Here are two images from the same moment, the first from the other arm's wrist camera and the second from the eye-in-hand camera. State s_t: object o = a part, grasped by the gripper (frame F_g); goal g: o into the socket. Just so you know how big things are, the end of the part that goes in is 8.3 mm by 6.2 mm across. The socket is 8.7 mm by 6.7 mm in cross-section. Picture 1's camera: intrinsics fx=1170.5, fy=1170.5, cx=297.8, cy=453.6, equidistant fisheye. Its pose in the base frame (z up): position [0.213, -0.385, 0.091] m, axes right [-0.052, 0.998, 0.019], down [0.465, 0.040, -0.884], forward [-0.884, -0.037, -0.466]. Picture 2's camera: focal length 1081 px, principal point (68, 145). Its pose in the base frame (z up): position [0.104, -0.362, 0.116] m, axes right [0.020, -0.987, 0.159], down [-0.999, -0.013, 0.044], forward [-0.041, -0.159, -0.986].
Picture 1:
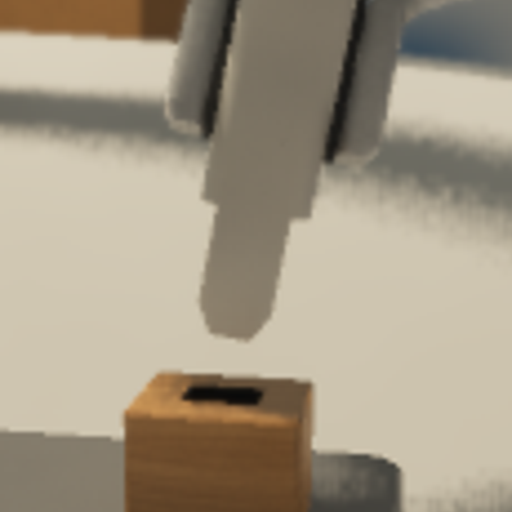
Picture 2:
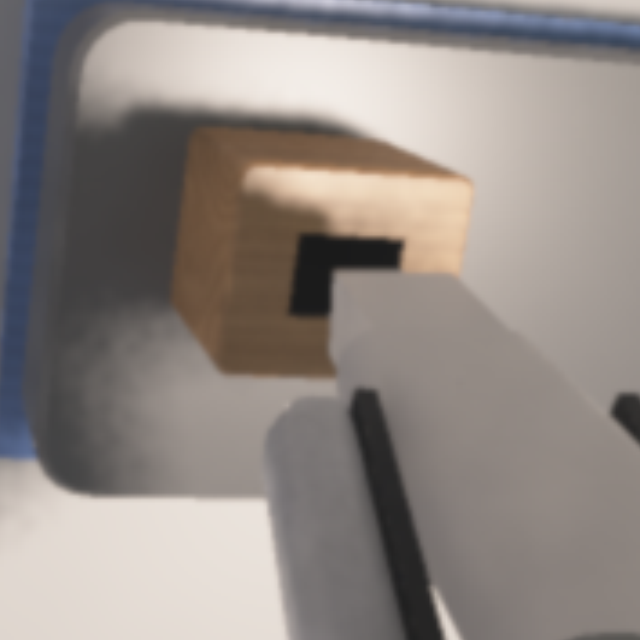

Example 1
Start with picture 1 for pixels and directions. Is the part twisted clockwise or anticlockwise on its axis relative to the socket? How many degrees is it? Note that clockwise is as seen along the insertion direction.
Anticlockwise, 5 degrees

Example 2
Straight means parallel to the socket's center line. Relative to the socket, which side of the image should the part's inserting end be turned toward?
Right

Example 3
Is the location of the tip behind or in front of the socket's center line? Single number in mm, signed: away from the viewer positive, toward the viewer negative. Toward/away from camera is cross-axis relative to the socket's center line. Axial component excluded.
-1

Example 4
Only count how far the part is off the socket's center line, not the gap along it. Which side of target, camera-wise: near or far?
Near.

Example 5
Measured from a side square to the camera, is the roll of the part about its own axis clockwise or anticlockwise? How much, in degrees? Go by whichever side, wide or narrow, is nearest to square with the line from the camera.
Can't tell exactly from this view: probably between 6 degrees clockwise and 23 degrees anticlockwise. I'd look again from closer, or from another side.
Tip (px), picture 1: (230, 334)
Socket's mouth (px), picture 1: (223, 394)
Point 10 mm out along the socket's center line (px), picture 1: (224, 311)
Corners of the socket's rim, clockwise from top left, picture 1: (191, 385), (264, 389), (256, 405), (180, 400)
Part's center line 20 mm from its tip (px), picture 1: (264, 162)
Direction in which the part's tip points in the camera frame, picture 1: [-0.20, 0.93, 0.31]
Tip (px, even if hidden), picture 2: (377, 295)
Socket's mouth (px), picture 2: (346, 277)
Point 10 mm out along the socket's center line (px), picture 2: (401, 320)
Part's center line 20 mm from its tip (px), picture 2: (468, 417)
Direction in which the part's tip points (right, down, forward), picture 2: [0.02, -0.21, 0.98]
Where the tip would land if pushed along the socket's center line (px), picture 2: (338, 265)
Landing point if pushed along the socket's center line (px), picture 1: (229, 397)

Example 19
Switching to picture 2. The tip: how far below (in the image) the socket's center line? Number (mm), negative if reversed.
-1

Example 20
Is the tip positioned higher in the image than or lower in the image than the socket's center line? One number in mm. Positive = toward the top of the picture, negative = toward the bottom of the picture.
1
